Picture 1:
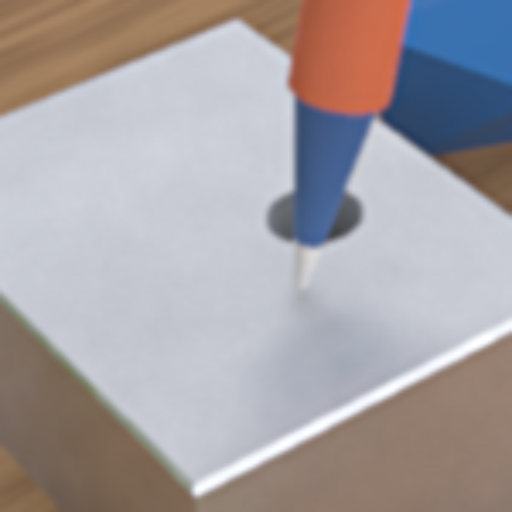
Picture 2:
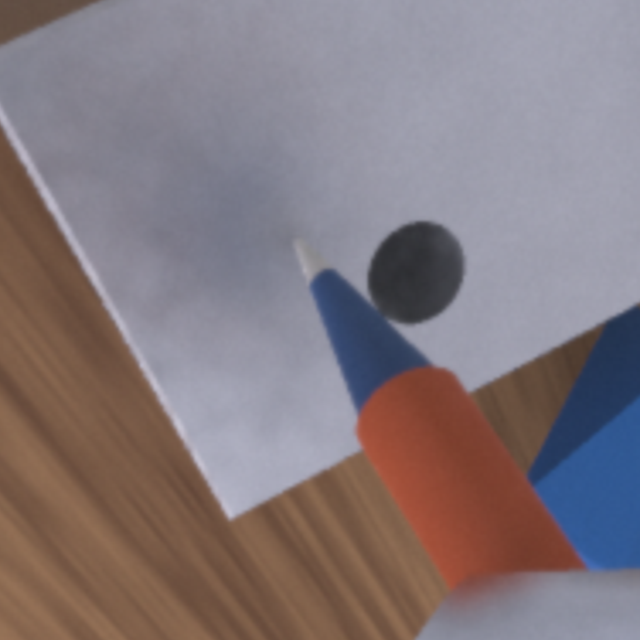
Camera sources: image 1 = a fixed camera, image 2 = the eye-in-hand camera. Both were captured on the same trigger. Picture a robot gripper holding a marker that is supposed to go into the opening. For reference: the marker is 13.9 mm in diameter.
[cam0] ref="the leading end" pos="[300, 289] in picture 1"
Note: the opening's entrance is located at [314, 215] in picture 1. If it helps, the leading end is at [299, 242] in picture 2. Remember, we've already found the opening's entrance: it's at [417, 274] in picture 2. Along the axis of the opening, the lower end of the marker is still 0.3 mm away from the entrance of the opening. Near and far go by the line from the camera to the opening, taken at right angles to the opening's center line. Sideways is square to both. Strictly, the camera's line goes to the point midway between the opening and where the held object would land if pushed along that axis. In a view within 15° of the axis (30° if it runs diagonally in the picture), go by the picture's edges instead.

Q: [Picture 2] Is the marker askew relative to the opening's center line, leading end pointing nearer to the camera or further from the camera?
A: Nearer
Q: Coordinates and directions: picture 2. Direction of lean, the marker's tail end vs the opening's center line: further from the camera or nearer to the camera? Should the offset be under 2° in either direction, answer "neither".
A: Further
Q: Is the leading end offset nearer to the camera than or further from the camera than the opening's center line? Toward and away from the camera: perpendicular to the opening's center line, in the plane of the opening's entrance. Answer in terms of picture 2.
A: Nearer
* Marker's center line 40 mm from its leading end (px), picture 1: [350, 26]
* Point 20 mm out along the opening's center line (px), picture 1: [303, 99]
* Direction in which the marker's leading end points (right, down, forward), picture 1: [-0.19, 0.89, 0.42]
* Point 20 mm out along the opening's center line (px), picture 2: [482, 341]
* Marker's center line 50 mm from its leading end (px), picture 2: [488, 533]
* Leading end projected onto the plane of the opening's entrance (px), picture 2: [298, 241]
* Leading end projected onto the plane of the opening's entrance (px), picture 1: [300, 291]
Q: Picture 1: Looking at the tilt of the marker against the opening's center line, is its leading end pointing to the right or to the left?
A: Left
